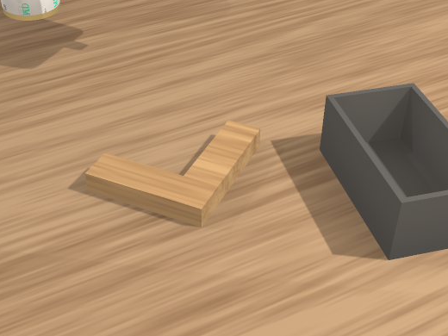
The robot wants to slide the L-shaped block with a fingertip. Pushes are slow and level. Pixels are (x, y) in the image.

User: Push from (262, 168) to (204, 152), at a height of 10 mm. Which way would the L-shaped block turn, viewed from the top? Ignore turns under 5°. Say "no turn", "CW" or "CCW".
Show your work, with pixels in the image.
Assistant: In the image, it goes mostly left.
The center of mass is at (185, 175).
The push's line passes above the center of mass.
Pushing left, above the center of mass, turns it counterclockwise.
Answer: CCW
